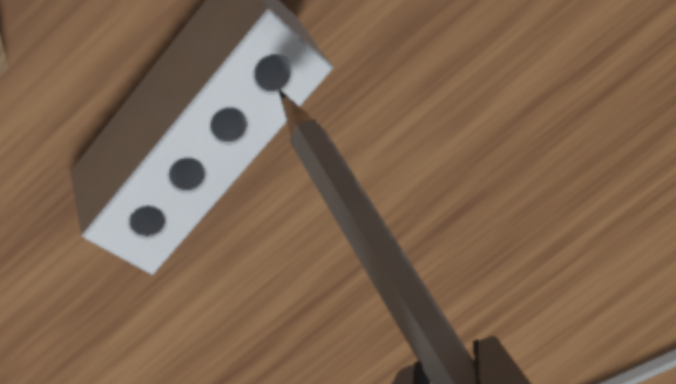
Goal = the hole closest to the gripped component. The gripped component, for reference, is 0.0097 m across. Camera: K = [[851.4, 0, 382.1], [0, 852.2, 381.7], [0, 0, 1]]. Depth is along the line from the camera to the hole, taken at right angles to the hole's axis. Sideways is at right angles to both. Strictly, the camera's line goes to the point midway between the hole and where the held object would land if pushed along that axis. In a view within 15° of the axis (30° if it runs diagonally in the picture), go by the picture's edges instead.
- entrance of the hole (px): (273, 74)
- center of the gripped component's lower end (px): (280, 91)
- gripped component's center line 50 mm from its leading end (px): (346, 198)
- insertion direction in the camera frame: [-0.34, -0.66, 0.67]
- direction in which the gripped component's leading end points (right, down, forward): [-0.38, -0.70, 0.60]
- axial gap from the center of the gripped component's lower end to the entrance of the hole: 9.3 mm
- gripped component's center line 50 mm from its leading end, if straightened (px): (336, 186)
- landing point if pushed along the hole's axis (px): (271, 76)
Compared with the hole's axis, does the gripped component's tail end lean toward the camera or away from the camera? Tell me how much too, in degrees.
away, 5°
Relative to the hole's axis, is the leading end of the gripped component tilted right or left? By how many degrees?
0°
